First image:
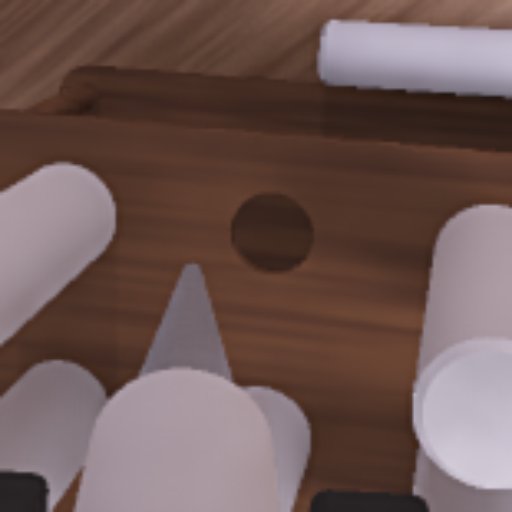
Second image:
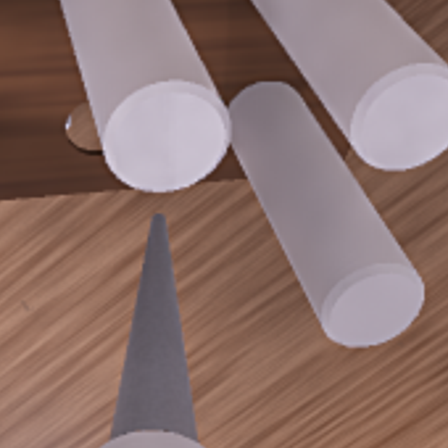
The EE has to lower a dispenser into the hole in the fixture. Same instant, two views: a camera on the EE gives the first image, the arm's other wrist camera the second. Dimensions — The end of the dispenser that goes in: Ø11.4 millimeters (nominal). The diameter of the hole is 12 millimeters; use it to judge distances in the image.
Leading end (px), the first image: [192, 272]
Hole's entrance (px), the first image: [271, 233]
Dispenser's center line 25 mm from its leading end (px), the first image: [187, 348]
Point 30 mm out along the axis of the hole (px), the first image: [228, 301]
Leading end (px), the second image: [158, 219]
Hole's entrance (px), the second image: [99, 127]
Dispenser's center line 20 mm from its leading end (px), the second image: [156, 305]
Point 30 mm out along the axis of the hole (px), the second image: [129, 228]
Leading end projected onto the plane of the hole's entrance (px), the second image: [129, 133]
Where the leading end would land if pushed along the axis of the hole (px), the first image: [234, 218]

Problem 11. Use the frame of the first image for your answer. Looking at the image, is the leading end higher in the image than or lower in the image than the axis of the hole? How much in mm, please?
2.0 mm higher

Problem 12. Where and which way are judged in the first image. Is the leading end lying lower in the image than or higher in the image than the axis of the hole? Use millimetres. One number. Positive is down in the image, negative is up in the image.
-2.0

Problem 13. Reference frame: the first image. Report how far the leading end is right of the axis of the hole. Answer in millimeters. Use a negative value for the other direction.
-5.4

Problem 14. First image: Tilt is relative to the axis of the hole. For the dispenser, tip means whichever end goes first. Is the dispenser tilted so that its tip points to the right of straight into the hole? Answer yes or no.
no

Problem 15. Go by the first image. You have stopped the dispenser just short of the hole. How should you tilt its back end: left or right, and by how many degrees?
Left, 12°

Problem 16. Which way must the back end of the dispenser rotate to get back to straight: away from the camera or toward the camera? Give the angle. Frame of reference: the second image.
Away from the camera, 3°

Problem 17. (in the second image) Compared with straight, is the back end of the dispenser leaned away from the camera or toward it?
Toward the camera
